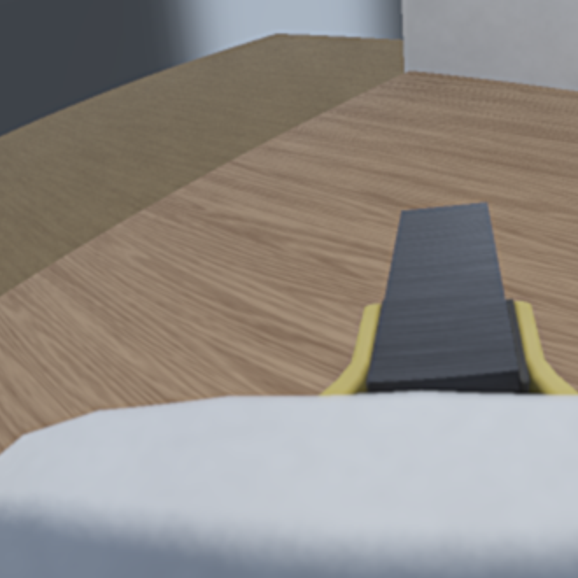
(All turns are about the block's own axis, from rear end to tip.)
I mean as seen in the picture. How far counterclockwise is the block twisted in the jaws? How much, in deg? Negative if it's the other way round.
5
